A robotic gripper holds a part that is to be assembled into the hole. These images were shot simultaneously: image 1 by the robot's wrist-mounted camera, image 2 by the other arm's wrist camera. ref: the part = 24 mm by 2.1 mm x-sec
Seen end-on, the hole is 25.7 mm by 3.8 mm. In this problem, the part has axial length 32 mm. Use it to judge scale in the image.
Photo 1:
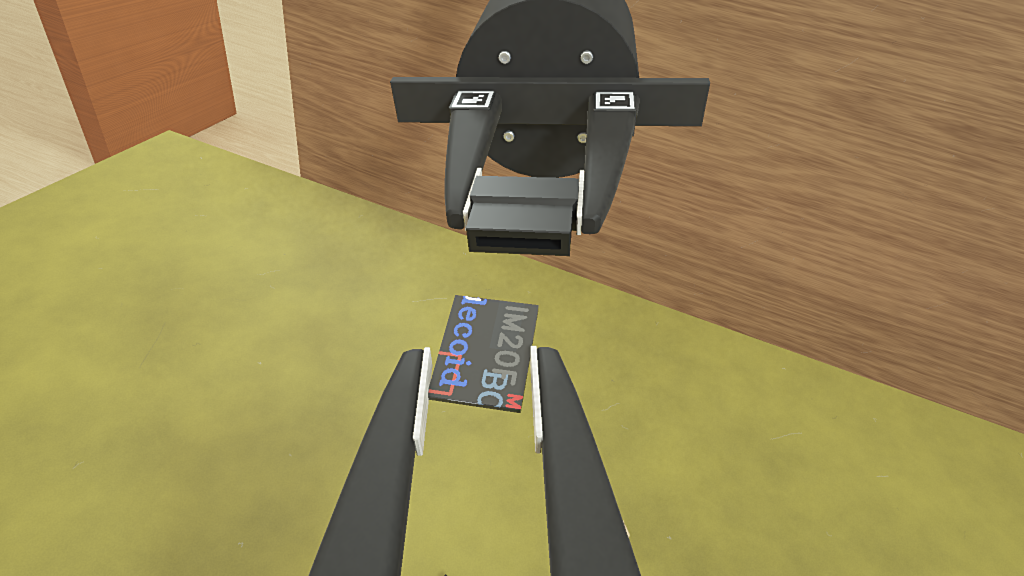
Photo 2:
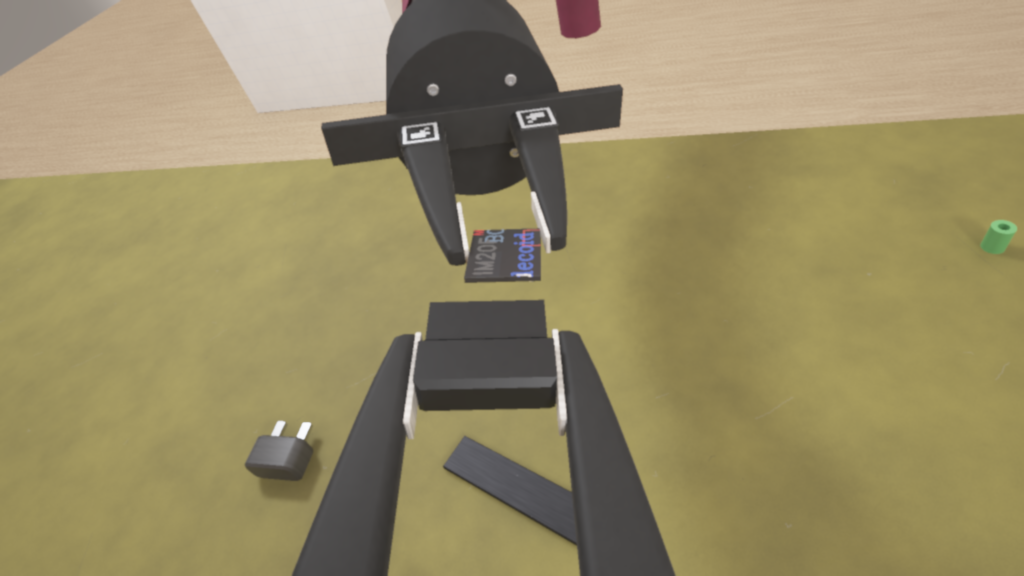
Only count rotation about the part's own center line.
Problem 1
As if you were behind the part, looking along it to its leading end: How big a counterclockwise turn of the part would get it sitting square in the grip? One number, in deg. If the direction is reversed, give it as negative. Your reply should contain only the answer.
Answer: -2
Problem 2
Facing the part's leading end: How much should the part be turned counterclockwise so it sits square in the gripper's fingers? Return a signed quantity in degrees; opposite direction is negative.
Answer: 2
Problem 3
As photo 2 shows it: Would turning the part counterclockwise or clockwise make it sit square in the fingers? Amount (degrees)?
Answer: counterclockwise, 2°
